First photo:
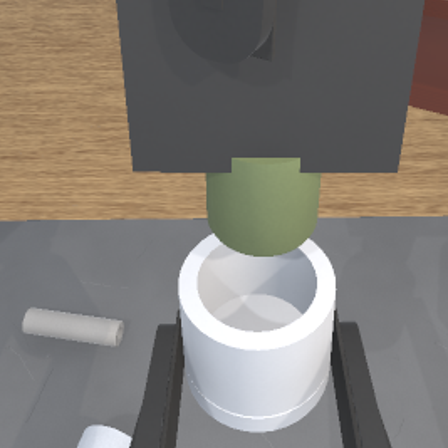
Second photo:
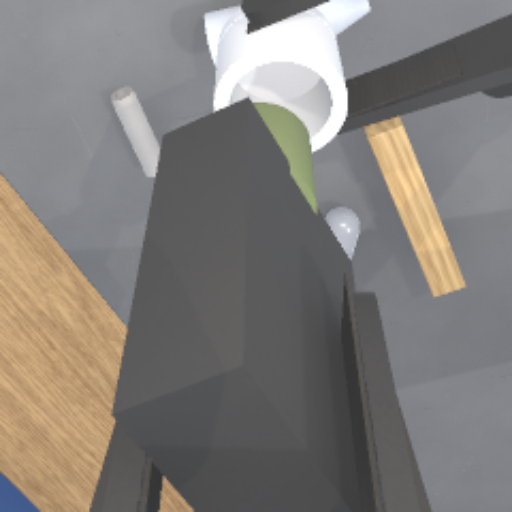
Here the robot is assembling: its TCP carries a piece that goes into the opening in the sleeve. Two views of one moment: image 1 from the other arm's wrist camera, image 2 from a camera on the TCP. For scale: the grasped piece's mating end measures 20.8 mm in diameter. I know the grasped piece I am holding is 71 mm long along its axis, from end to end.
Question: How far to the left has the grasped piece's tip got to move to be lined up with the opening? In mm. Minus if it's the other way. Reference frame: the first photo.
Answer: 1.0

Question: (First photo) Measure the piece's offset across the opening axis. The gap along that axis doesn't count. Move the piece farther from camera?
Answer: No

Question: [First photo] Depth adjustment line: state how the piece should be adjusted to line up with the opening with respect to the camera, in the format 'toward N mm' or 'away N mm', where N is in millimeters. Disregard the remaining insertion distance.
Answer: toward 4.7 mm
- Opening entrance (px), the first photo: (256, 279)
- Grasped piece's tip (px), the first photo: (262, 216)
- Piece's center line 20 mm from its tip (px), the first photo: (264, 129)
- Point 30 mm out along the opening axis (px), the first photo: (256, 152)
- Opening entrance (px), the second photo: (280, 105)
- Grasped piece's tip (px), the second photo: (260, 142)
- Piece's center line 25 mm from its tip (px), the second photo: (261, 229)
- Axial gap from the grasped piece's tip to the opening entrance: 11.3 mm
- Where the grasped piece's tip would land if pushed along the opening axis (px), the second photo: (260, 109)
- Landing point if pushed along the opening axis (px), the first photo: (261, 260)
